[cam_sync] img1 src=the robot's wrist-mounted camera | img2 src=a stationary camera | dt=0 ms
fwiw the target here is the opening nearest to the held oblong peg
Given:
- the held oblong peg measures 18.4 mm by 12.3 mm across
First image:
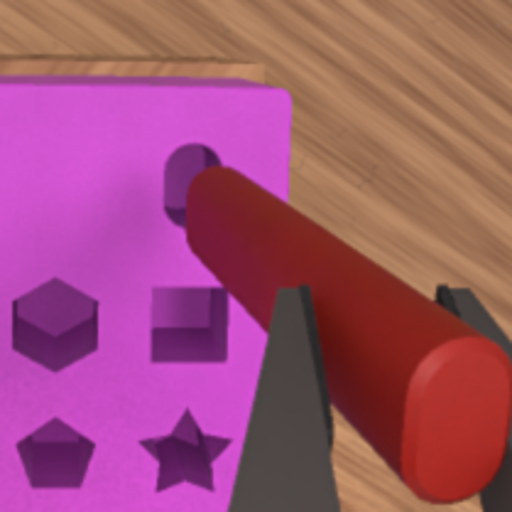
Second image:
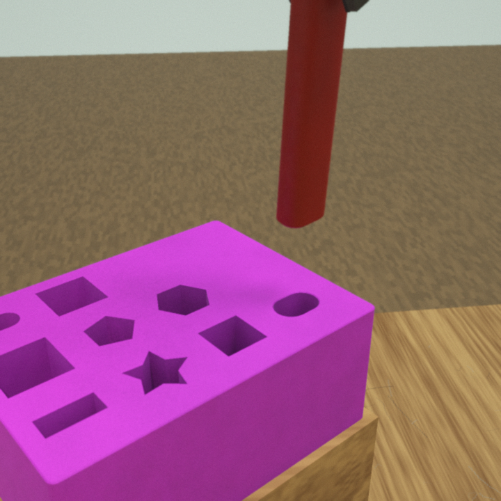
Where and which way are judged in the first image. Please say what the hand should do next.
Tilt the held oblong peg's back end 6 deg to the left and 3 deg toward the top of the picture, pivoting on its tip. Then guide it straight in.

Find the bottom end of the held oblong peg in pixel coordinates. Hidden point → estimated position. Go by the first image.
[216, 213]

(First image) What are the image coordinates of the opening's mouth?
[193, 187]

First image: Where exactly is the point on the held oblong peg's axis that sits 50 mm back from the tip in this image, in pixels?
[301, 286]

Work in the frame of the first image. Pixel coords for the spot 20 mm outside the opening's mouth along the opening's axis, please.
[205, 201]

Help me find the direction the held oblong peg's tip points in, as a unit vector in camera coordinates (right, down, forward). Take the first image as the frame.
[-0.19, -0.24, 0.95]

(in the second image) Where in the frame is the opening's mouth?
[296, 303]

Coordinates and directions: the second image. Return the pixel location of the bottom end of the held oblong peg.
[300, 217]

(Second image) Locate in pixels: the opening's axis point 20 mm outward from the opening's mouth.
[298, 256]

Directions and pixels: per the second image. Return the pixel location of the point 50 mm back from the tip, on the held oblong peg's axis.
[312, 77]

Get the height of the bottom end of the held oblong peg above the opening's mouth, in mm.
36 mm

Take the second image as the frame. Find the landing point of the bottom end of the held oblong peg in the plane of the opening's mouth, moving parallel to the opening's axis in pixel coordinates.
[296, 303]

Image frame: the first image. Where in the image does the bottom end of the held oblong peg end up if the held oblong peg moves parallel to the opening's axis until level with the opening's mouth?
[193, 187]

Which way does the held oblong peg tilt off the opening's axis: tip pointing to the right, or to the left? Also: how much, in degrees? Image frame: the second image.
left, 2 deg

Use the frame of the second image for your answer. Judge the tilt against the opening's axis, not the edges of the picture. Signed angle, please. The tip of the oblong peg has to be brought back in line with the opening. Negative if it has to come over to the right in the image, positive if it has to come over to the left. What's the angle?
-2°
